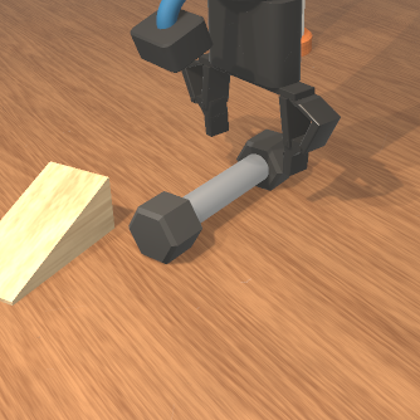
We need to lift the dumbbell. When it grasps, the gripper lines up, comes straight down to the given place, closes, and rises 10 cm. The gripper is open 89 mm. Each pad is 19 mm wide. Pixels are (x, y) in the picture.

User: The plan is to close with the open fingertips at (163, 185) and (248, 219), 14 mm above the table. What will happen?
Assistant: It's held firmly, and lifts cleanly.
